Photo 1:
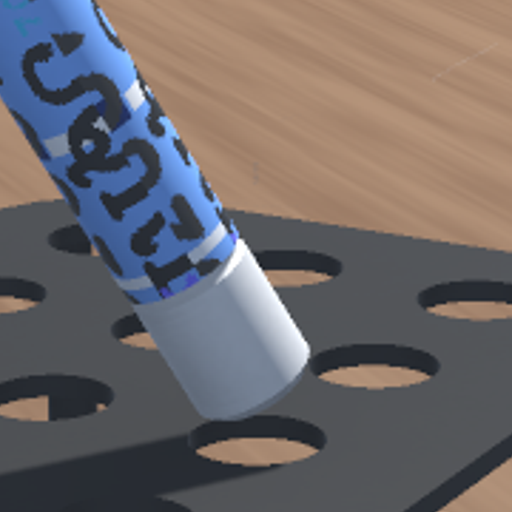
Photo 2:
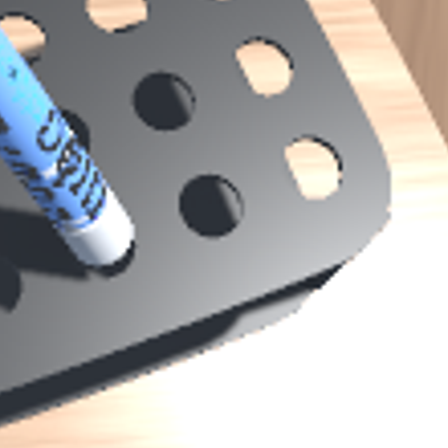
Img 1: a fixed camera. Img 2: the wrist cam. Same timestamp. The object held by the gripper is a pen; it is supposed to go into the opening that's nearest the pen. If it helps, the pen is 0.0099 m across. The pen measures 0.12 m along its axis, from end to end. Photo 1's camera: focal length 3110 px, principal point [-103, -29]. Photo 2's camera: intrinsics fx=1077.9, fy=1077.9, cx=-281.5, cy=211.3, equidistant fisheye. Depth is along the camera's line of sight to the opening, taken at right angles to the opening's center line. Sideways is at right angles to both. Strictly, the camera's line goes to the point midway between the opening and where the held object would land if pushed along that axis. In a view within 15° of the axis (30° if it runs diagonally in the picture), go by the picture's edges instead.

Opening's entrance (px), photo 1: [257, 439]
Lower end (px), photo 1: [259, 389]
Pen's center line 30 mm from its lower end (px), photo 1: [61, 71]
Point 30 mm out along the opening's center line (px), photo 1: [248, 64]
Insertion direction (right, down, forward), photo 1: [0.05, 0.98, 0.21]
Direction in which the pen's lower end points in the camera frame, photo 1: [0.52, 0.82, 0.22]
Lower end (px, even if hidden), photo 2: [104, 240]
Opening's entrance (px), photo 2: [102, 245]
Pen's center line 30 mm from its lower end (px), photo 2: [28, 132]
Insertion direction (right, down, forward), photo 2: [0.24, 0.32, 0.92]
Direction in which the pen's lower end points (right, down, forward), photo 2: [0.60, 0.50, 0.62]
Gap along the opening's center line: 4.2 mm
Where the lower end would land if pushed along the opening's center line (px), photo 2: [102, 248]
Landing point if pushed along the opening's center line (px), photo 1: [260, 440]

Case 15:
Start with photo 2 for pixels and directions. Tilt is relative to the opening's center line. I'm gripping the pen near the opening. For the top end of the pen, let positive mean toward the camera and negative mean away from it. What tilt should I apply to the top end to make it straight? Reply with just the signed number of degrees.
5

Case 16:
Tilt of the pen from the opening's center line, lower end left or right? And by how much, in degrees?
Right, 28°

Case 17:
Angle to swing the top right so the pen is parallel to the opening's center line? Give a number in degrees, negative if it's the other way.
28

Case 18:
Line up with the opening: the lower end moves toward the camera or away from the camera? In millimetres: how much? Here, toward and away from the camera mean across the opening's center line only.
Away, 0.4 mm

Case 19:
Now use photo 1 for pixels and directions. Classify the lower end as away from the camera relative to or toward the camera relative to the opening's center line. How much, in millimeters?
Toward, 0.3 mm

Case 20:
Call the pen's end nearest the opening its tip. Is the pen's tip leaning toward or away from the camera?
It's leaning away from the camera.
